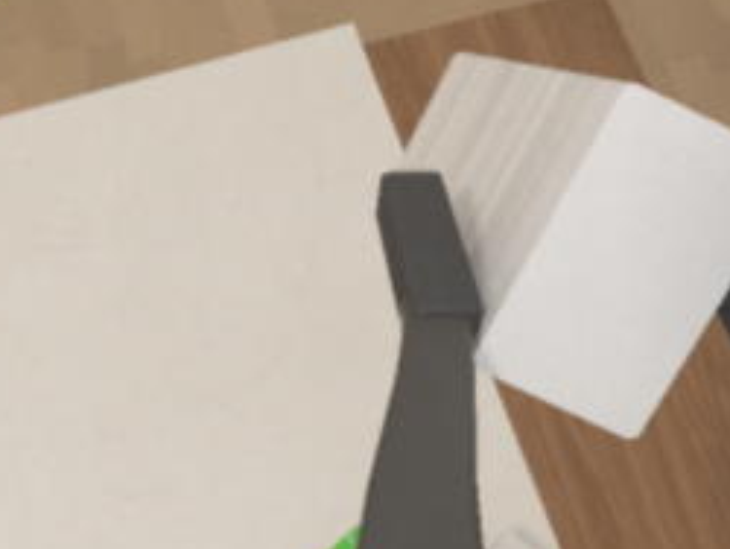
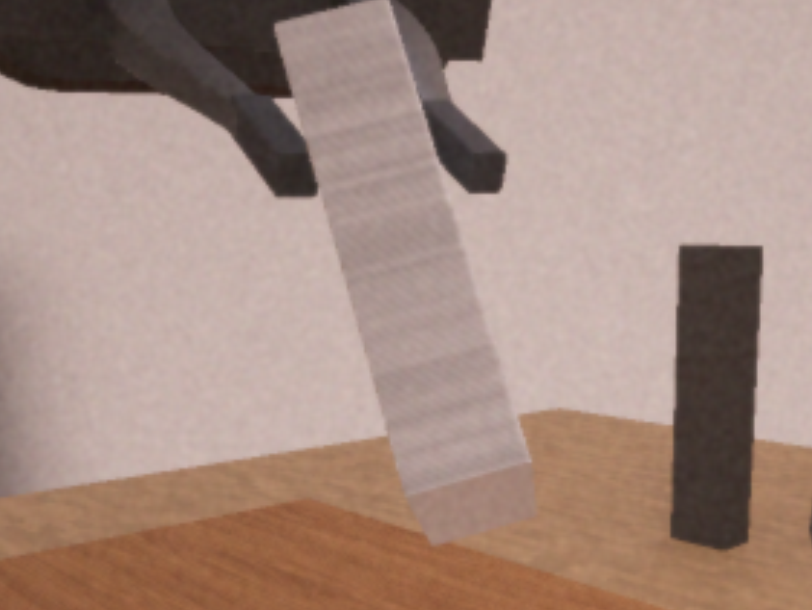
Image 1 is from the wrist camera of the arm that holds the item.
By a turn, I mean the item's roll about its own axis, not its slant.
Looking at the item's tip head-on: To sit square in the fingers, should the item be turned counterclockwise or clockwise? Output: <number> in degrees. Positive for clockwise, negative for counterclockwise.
+26
